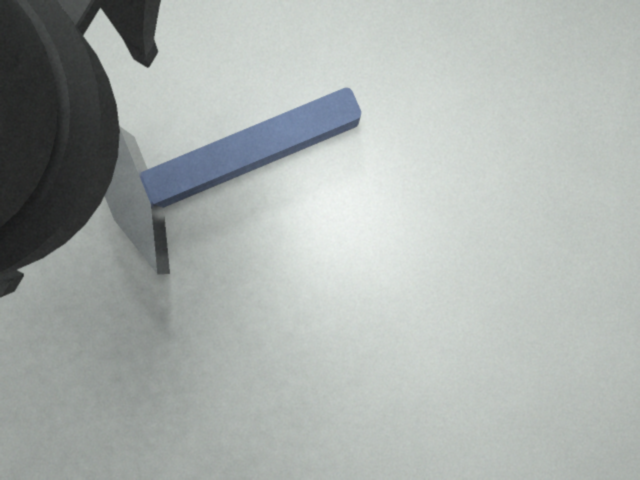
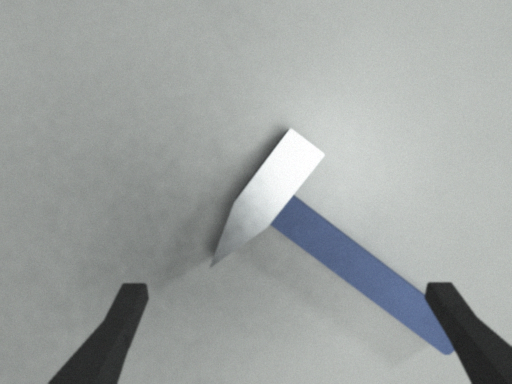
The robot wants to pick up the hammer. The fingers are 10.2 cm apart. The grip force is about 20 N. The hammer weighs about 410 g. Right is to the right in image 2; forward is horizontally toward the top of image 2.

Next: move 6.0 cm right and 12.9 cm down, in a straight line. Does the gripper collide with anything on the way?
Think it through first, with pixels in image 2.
Path of the gripper's tip: [286, 290] to [360, 217]
Height above the table: 12.0 cm to -0.9 cm
After 10.5 cm, a finger hits the hammer at [250, 235].
Answer: Yes

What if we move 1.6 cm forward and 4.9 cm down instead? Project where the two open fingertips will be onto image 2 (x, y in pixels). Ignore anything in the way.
[174, 220] and [385, 219]

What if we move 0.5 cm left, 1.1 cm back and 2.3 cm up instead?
[114, 352] and [437, 351]

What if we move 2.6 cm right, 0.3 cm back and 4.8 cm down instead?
[229, 258] and [438, 257]
